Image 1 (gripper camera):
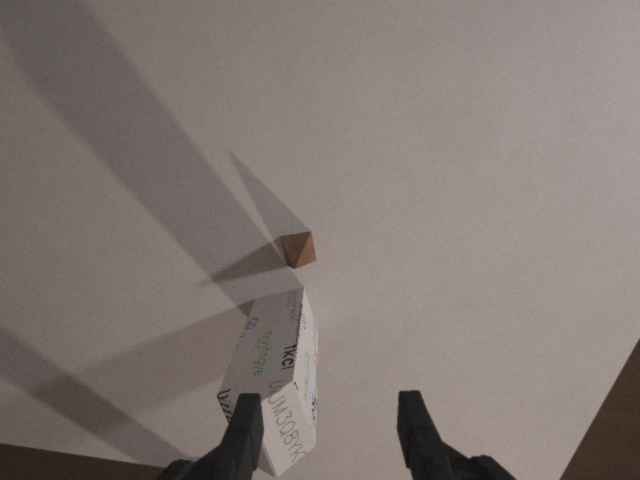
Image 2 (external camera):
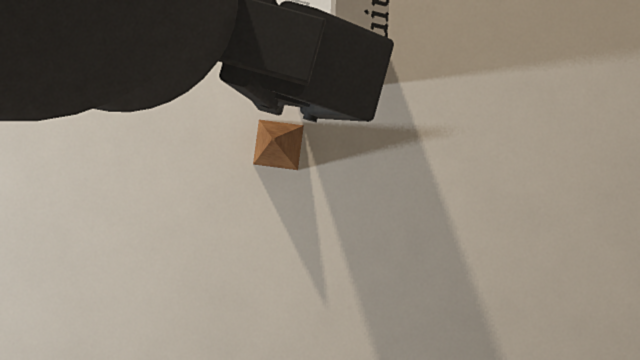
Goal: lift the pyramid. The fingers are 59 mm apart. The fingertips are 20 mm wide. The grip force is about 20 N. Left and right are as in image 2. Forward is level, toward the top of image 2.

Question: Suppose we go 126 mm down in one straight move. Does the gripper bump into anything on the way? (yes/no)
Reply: no
